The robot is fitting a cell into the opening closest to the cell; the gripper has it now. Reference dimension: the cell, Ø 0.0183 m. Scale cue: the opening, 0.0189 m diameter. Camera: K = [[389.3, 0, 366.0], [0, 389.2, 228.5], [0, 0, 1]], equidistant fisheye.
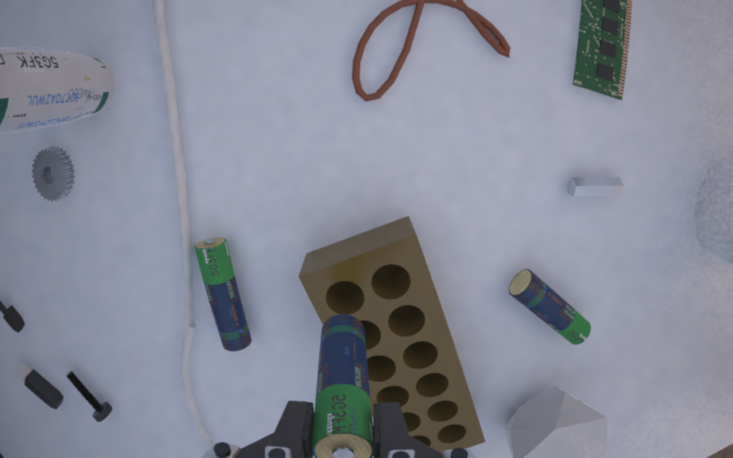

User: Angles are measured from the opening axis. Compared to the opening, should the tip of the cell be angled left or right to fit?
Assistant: Right.

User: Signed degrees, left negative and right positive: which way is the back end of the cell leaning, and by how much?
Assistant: +2°

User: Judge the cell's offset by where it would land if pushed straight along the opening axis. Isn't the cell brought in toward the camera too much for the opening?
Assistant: No

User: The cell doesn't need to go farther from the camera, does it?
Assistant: No, it doesn't.
